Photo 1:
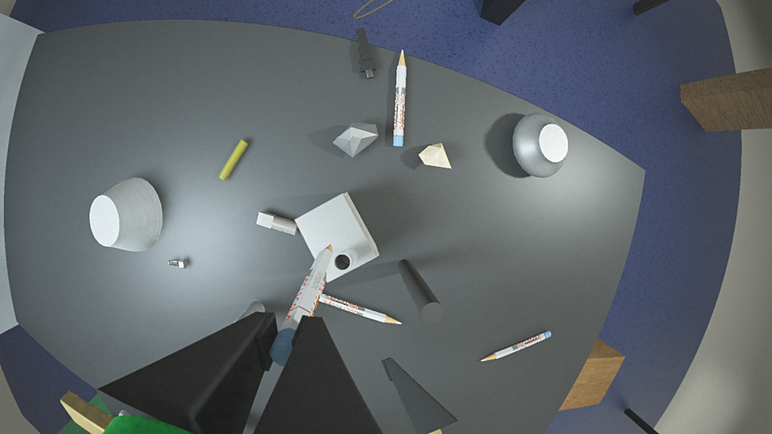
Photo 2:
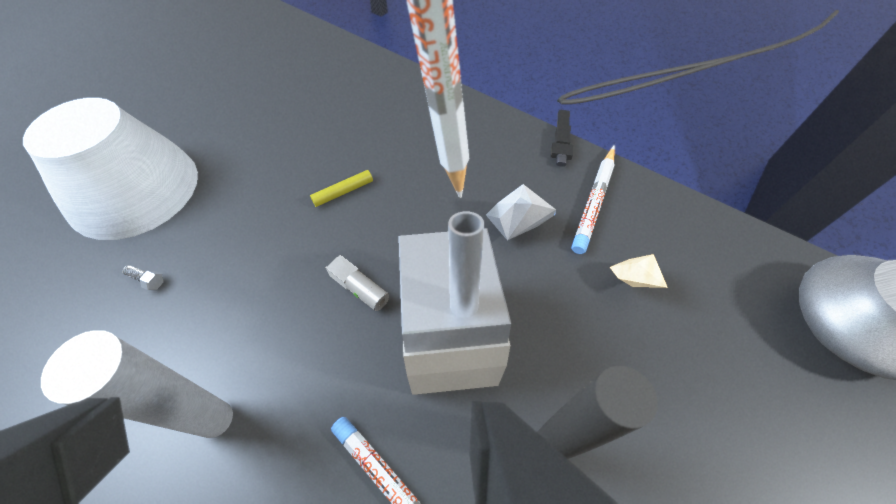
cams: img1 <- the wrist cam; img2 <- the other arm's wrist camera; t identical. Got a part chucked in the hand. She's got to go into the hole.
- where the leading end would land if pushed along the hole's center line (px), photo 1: (331, 244)

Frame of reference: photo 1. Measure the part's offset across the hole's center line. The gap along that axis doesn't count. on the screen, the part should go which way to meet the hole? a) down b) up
a

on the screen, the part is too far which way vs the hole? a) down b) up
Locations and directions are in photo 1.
b
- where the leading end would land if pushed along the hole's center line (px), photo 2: (460, 199)
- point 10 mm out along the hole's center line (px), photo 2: (466, 204)

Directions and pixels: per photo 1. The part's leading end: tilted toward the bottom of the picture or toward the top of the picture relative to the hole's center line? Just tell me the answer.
up

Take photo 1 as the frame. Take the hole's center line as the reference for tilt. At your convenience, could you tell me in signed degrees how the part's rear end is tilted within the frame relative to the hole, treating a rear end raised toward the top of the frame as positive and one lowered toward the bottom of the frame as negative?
-17°
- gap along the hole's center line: 1.4 mm

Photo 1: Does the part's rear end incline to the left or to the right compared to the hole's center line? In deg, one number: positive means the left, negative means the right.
0

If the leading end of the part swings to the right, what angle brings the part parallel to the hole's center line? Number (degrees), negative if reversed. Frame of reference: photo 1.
0
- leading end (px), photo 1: (331, 244)
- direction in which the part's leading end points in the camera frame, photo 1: [-0.02, -0.24, 0.97]

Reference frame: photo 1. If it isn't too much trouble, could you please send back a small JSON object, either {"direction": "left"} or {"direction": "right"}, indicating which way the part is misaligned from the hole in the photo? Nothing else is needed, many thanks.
{"direction": "left"}
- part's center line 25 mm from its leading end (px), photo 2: (454, 158)
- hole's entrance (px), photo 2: (466, 223)
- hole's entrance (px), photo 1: (342, 262)
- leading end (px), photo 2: (460, 196)
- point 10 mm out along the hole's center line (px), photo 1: (340, 263)
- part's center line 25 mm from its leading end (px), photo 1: (325, 257)

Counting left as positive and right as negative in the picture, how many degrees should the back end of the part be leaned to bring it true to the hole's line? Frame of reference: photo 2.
-5°

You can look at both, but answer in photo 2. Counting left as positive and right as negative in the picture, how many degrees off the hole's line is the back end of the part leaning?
5°
